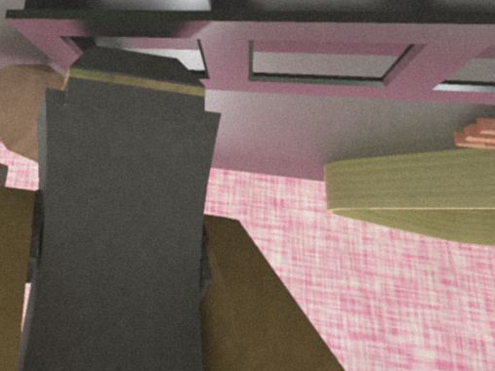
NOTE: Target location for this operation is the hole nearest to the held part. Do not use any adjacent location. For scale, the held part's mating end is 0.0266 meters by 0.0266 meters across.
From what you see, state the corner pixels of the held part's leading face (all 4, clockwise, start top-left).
[92, 44], [177, 58], [153, 84], [79, 73]
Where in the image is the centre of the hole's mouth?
[140, 59]
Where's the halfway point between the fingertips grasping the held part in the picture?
[114, 211]
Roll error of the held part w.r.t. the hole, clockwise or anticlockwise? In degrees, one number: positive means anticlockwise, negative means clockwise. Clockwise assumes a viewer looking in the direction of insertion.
-25
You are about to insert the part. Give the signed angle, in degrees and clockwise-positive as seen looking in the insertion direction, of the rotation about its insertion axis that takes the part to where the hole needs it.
-25°
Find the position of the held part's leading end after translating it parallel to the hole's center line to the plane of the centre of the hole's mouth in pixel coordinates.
[126, 51]
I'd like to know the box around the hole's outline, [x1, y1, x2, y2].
[64, 37, 205, 78]
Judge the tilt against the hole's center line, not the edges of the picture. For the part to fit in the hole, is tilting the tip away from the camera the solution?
No
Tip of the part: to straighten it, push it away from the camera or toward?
Toward
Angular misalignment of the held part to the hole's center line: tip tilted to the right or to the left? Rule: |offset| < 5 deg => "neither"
neither
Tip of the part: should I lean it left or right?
Right.
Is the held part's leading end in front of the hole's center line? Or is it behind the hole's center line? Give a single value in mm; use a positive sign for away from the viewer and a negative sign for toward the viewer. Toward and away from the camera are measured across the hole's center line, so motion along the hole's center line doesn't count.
-5.0
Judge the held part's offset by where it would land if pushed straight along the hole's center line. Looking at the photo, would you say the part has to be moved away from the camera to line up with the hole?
Yes
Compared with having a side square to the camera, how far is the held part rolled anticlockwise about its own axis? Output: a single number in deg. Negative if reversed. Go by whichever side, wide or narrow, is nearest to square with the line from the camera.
-12
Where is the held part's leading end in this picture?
[125, 66]
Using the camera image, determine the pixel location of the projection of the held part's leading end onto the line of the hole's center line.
[138, 73]
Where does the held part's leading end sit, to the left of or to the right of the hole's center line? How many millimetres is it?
left, 3.2 mm
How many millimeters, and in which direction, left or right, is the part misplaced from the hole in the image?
3.2 mm, left
